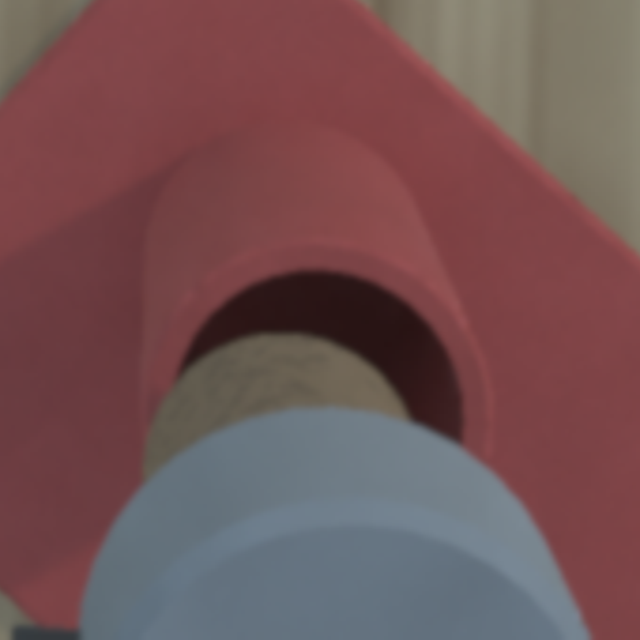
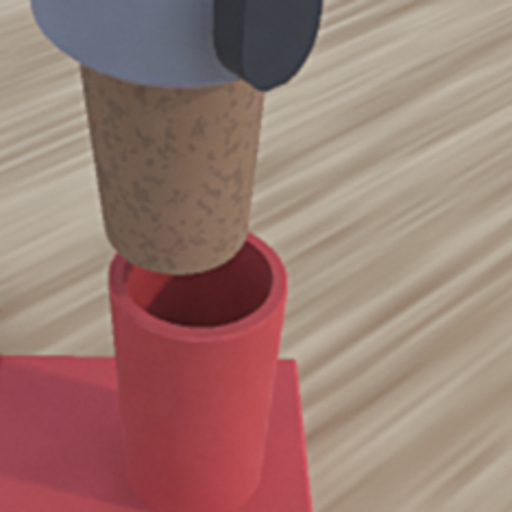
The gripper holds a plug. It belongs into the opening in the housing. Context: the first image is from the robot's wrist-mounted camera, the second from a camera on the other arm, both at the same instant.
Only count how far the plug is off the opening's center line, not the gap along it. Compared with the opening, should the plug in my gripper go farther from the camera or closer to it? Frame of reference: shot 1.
It should go closer to the camera.
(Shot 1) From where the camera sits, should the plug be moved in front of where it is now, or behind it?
in front
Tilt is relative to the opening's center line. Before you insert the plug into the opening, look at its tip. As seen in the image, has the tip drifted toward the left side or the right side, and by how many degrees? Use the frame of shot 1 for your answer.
The left side, 2 degrees
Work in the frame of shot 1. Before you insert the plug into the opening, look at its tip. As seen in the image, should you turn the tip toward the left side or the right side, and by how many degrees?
The right side, 2 degrees
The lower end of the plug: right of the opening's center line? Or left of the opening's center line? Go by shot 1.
Left
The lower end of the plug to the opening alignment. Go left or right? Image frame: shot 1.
Right
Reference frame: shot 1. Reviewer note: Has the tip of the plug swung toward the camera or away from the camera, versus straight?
The tip has swung 3° toward the camera.
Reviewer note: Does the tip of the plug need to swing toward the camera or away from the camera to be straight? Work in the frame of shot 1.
The tip needs to swing 3° away from the camera.
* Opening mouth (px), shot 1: (317, 416)
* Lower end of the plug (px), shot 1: (281, 471)
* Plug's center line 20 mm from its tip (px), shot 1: (311, 599)
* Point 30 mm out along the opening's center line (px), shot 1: (350, 577)
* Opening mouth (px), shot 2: (198, 274)
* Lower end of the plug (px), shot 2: (176, 222)
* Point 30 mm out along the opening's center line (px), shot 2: (204, 45)
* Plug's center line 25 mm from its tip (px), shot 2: (174, 21)
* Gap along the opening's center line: 7.4 mm
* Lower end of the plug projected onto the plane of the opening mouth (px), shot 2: (176, 268)
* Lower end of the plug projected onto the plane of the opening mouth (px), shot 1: (276, 436)
